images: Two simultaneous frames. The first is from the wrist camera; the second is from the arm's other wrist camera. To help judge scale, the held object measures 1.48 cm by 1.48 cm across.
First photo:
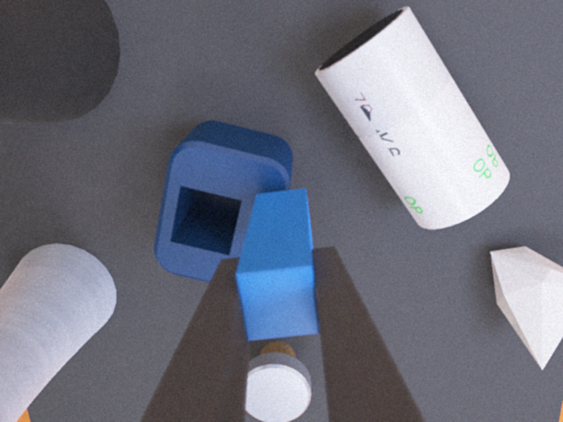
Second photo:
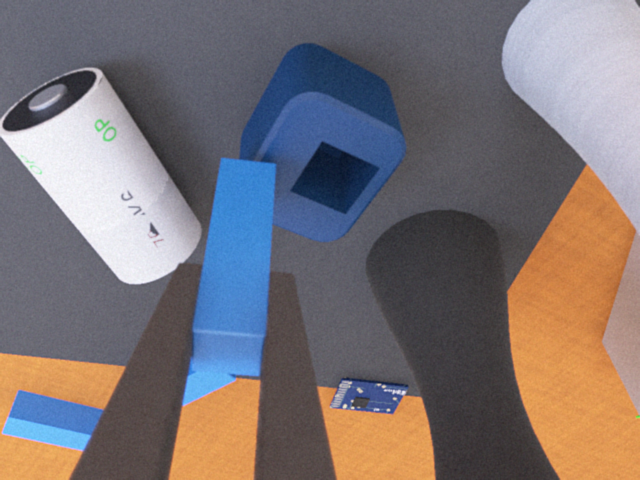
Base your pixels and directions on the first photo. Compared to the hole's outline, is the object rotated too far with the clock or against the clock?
against
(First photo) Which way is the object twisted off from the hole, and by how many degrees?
Counterclockwise, 21°
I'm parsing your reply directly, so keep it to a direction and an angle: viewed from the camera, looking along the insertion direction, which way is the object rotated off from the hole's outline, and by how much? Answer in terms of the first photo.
counterclockwise 21°
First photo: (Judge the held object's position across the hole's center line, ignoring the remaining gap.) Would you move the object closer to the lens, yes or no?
No
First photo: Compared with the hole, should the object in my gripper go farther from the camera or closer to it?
It should go farther from the camera.
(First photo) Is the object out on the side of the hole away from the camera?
No
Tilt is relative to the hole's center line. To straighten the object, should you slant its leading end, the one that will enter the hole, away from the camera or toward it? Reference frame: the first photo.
toward
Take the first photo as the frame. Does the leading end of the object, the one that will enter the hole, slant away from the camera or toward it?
away
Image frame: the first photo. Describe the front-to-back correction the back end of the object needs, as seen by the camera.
Leaning away from the camera
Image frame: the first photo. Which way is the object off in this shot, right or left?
It's off to the right.
